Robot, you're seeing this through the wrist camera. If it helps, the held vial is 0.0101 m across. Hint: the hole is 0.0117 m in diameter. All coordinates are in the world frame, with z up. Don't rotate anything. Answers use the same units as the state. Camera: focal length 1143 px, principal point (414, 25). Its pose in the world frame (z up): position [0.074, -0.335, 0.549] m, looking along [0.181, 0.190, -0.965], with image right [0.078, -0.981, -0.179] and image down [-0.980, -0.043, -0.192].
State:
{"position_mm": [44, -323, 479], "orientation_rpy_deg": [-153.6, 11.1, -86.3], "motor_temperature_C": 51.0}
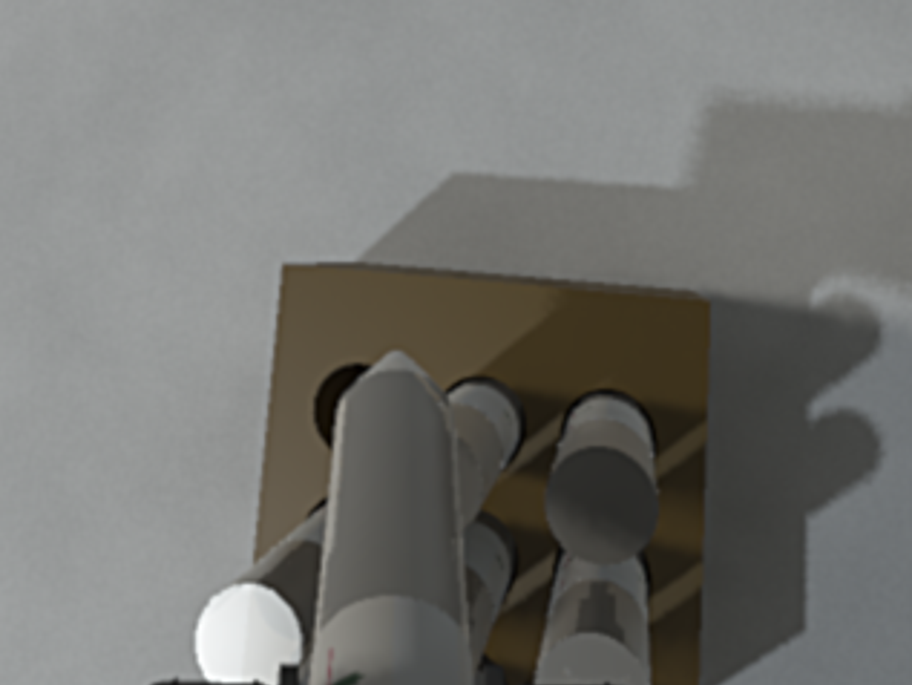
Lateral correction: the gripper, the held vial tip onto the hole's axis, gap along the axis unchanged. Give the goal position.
[33, -311, 479]

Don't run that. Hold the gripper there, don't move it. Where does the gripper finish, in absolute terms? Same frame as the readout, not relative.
[44, -323, 479]
